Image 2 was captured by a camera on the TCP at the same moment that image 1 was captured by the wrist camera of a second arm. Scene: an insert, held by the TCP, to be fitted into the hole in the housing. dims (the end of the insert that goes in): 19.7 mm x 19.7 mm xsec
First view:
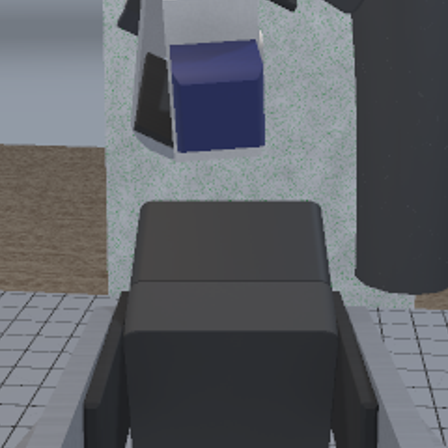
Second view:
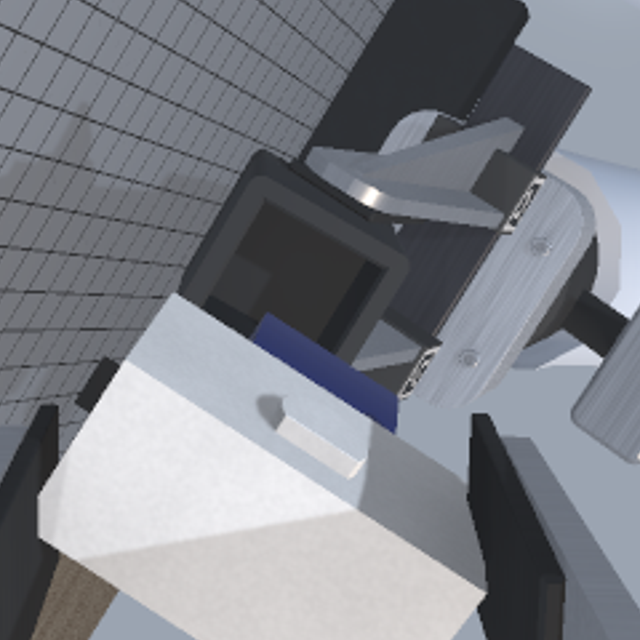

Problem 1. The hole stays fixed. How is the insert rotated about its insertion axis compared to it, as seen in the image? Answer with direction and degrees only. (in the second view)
clockwise 2 degrees

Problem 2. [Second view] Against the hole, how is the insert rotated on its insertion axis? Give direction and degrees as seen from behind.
Clockwise 2°

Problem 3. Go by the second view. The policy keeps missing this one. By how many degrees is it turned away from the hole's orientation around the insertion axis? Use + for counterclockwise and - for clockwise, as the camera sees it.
-2°

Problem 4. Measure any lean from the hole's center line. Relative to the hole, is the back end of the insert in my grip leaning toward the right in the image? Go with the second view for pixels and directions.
No

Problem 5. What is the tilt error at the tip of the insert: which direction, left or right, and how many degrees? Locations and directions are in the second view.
Right, 7°

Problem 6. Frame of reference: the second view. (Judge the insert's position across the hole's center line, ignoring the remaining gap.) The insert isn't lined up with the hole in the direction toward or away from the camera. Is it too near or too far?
Too far

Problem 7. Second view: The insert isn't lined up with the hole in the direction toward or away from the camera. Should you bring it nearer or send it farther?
Nearer

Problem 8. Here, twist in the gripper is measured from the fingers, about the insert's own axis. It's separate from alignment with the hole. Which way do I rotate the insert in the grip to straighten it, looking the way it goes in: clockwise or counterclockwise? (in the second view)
counterclockwise

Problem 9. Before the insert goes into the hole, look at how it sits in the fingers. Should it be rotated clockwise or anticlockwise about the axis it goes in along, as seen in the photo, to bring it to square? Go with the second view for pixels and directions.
It should be rotated anticlockwise.
